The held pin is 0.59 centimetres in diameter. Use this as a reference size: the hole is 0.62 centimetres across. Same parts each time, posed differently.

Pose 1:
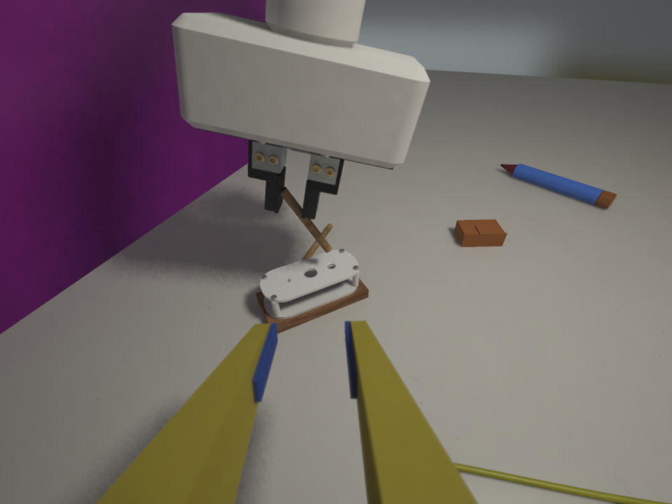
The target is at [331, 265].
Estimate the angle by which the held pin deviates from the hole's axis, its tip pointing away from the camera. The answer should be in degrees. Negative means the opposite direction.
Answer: +3.6

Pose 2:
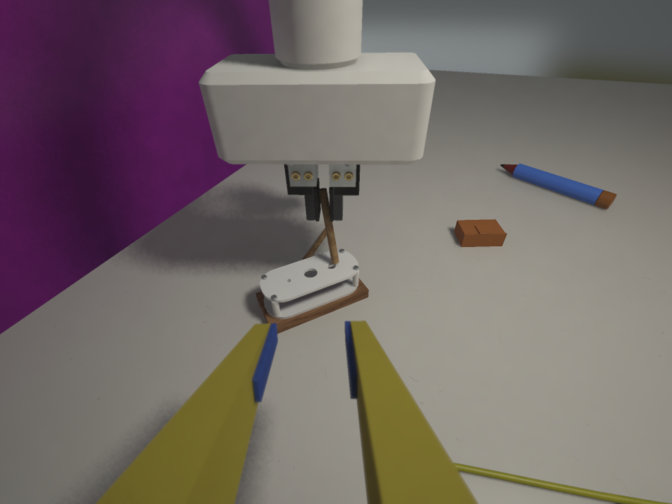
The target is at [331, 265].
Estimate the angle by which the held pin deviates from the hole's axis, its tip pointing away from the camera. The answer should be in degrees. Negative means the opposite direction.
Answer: -10.8

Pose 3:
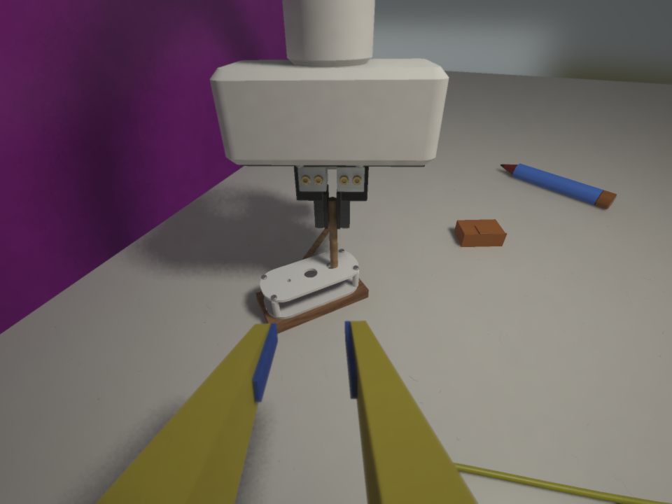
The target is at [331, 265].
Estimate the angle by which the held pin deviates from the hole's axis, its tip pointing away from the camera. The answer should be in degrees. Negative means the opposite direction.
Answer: 0.0

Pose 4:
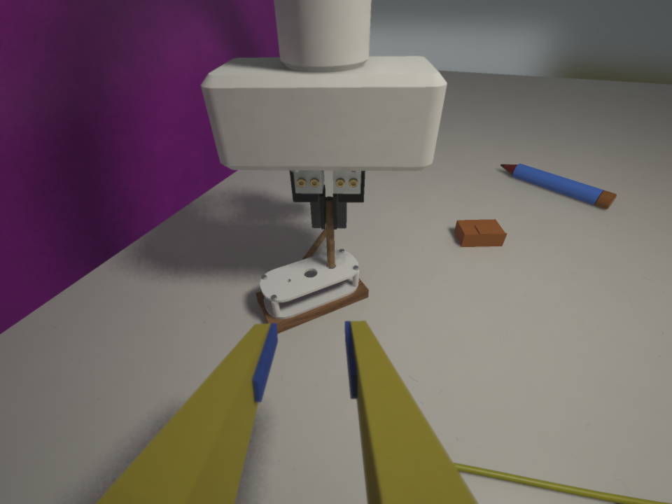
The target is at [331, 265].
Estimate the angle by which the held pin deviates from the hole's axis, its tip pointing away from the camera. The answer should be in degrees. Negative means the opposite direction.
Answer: 0.0

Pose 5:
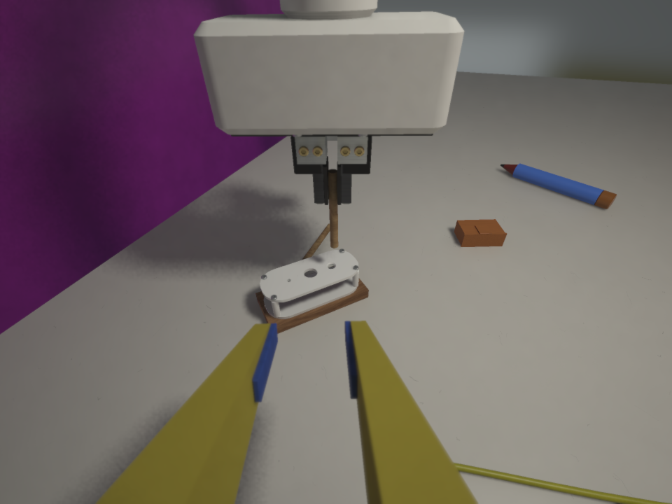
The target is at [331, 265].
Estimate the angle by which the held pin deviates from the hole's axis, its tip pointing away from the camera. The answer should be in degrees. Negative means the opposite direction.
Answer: 0.0

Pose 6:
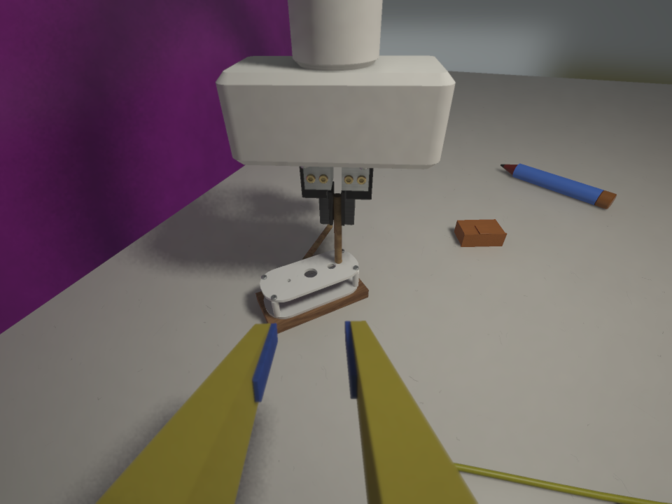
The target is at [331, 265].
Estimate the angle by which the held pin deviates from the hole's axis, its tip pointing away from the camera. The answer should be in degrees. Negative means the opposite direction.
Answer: 0.0

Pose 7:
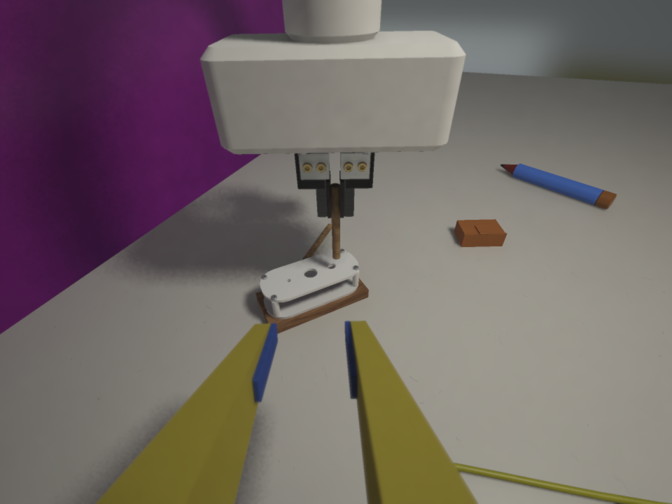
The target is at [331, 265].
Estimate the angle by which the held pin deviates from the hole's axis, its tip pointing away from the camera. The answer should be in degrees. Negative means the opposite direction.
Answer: 0.0

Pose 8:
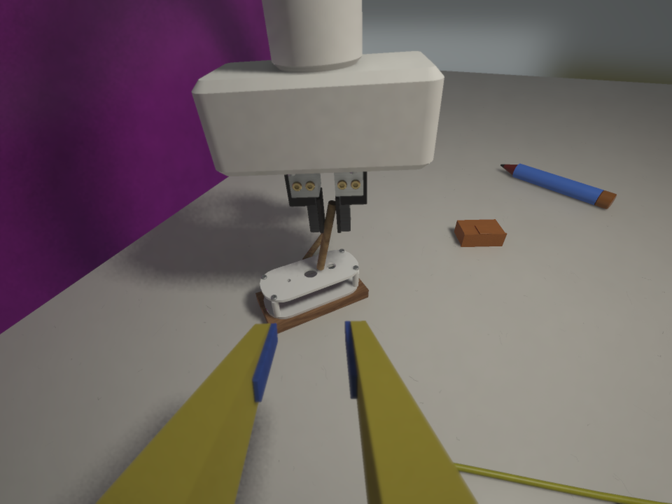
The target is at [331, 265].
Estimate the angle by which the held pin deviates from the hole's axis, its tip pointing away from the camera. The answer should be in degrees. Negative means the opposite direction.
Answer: +2.5
